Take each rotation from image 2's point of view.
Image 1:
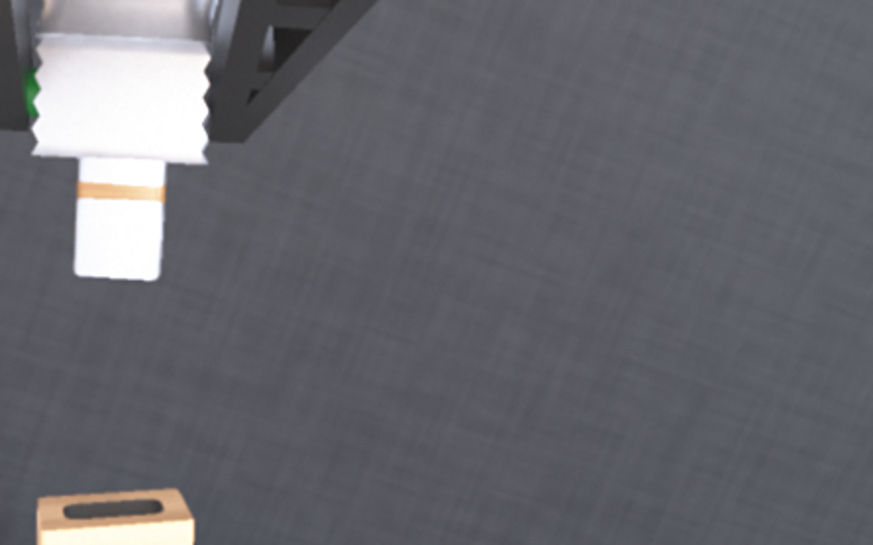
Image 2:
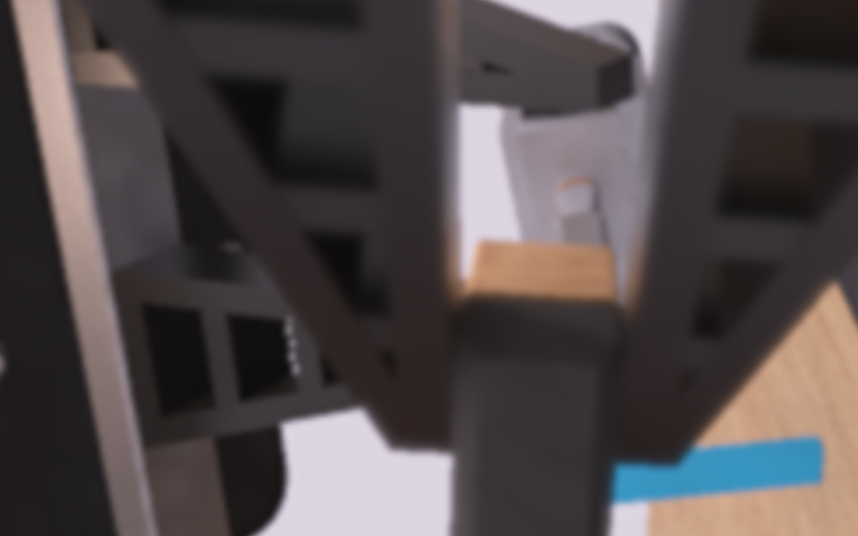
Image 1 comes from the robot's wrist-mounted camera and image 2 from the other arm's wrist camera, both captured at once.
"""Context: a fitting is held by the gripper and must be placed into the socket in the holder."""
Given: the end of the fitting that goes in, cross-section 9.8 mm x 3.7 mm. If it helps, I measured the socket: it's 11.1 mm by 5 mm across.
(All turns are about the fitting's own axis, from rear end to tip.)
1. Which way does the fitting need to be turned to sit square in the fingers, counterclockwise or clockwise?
Clockwise
